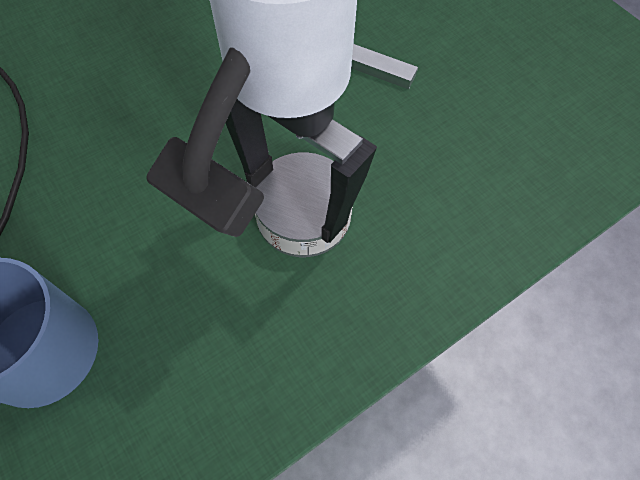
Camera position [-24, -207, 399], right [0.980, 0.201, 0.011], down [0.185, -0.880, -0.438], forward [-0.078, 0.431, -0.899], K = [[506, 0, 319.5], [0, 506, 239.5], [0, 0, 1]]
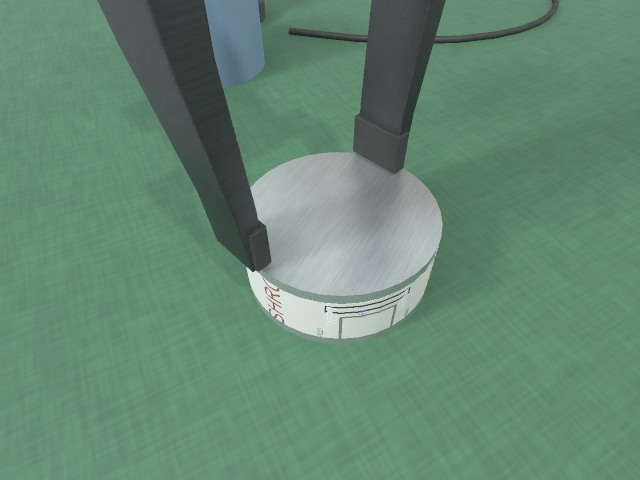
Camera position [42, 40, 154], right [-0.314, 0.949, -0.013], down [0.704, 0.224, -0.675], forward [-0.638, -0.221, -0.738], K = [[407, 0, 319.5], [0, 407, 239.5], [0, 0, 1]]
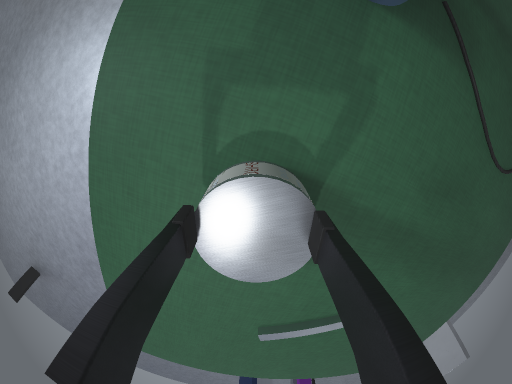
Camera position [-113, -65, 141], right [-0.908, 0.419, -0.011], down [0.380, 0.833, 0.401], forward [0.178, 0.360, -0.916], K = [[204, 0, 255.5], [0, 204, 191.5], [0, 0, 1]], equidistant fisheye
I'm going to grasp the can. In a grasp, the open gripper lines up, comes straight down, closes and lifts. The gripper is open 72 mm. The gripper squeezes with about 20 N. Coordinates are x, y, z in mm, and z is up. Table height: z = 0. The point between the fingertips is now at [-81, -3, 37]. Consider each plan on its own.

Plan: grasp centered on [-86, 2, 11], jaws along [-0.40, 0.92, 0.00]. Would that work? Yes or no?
No

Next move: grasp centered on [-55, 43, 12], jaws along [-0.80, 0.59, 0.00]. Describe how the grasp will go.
A finger catches its edge, and pushes it aside.

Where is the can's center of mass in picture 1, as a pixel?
[303, 204]

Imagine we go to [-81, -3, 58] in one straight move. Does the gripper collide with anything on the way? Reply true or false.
false

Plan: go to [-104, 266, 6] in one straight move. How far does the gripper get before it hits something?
About 15 mm
